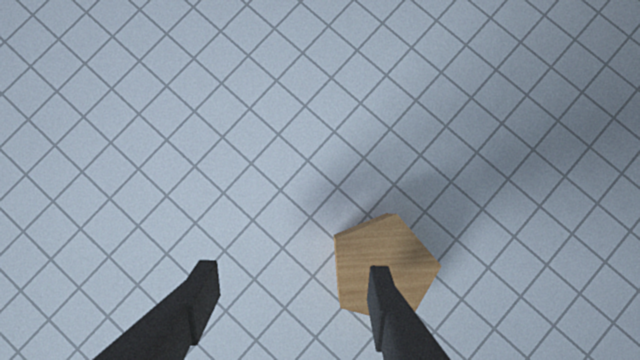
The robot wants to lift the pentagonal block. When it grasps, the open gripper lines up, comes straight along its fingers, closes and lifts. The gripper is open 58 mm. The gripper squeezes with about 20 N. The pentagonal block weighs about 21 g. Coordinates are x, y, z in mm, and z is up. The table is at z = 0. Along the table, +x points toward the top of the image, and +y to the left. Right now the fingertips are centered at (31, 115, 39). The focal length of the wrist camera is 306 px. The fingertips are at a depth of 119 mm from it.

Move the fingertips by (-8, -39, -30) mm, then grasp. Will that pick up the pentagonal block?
Yes
